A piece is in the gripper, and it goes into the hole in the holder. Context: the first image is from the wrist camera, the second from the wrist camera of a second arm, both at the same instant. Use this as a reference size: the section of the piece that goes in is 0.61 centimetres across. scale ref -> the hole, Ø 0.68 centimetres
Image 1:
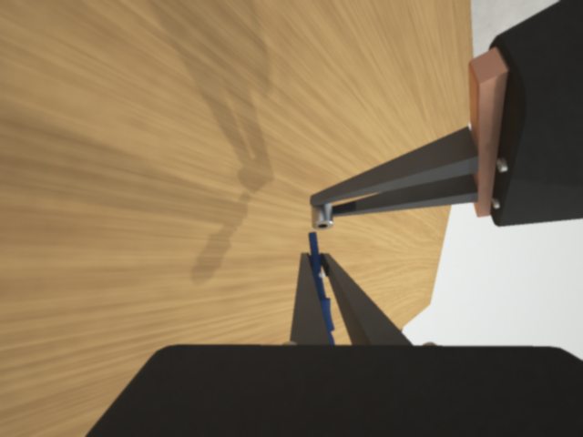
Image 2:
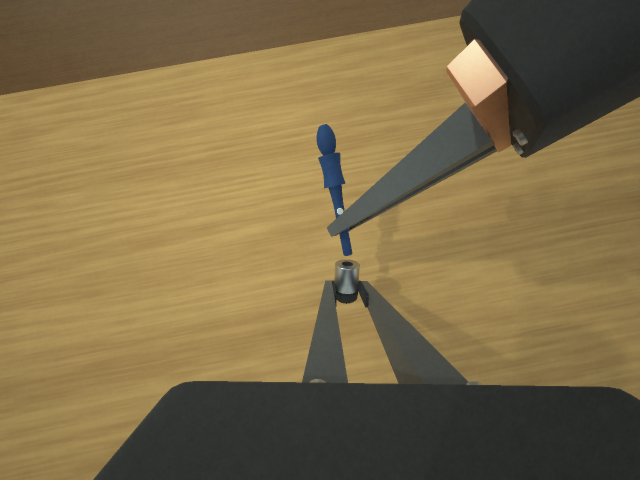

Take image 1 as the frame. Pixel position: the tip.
(312, 232)
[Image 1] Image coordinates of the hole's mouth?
(322, 226)
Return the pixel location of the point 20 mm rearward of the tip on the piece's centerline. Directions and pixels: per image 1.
(315, 260)
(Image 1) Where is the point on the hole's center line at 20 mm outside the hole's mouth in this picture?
(325, 253)
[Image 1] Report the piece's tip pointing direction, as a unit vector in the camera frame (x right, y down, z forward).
[-0.09, -0.96, 0.26]
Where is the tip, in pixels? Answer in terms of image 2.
(348, 254)
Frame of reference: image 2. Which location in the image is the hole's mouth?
(347, 263)
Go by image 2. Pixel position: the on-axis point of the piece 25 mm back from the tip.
(340, 217)
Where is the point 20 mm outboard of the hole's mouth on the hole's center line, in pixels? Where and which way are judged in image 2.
(348, 233)
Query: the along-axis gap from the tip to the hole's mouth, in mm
3.1 mm
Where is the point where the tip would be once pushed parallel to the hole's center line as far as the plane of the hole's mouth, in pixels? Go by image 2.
(347, 258)
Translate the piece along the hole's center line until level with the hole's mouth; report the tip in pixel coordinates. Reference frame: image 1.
(312, 228)
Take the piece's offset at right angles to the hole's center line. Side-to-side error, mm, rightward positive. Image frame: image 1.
-7.8 mm
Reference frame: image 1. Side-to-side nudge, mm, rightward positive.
7.8 mm
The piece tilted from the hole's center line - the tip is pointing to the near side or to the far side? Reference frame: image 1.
near side
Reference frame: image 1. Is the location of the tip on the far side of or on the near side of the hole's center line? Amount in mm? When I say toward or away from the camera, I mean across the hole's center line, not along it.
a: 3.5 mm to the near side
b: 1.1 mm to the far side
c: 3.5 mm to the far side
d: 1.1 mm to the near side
c
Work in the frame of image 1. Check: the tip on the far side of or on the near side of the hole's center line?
far side
